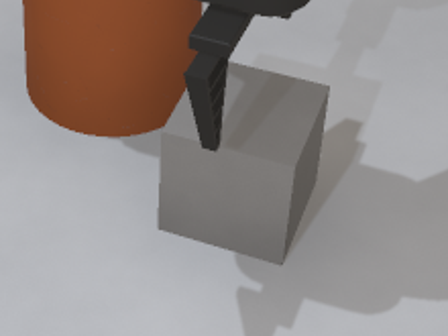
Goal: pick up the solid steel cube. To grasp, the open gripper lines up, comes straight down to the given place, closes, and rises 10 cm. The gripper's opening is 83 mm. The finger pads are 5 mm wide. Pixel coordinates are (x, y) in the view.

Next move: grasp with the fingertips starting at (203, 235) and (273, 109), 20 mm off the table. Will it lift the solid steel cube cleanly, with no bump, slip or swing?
Yes.
